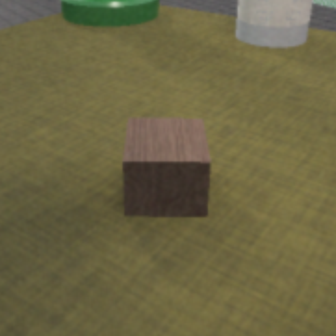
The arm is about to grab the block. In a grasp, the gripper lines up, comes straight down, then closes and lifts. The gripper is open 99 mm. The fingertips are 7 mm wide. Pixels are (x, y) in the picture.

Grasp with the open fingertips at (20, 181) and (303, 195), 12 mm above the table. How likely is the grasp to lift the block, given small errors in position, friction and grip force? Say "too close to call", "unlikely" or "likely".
likely
